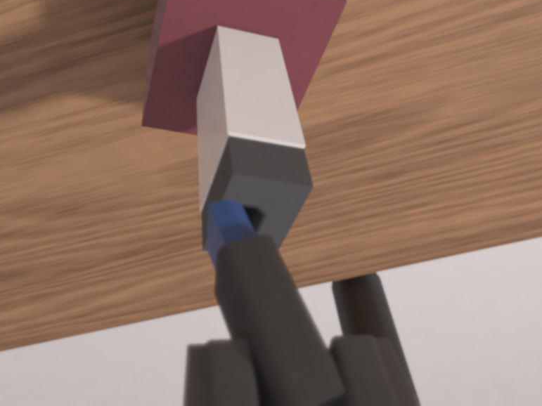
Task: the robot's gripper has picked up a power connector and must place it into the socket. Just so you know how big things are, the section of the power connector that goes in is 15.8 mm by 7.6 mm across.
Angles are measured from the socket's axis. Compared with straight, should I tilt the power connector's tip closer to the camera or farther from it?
Farther from the camera.
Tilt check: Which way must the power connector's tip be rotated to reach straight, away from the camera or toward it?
The tip must be rotated 3° away from the camera.
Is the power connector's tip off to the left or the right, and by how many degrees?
The left, 15°
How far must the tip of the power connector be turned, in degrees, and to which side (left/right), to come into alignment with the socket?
15 degrees, right
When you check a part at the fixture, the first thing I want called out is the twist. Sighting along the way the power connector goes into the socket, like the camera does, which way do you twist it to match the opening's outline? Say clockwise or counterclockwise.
clockwise
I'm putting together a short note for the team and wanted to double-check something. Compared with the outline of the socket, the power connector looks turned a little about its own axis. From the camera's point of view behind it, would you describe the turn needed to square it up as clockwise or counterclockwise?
Clockwise
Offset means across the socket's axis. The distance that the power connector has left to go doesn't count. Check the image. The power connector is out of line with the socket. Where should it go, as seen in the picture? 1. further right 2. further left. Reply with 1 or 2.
1
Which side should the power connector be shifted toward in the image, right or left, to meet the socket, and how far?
Right, 6 mm
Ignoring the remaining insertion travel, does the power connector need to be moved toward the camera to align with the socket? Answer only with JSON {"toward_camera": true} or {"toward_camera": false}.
{"toward_camera": false}
